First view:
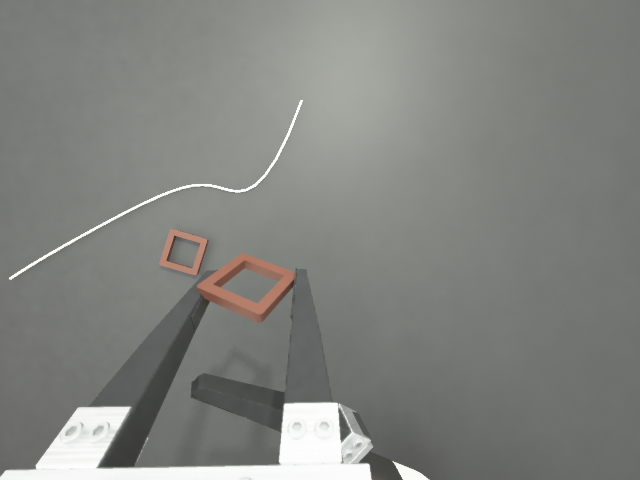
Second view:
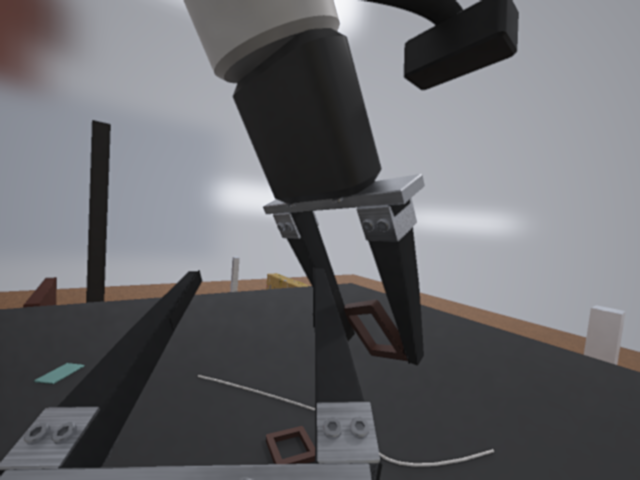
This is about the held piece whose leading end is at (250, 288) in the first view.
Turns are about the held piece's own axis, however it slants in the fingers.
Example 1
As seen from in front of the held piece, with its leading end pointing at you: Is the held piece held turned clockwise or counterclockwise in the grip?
Counterclockwise
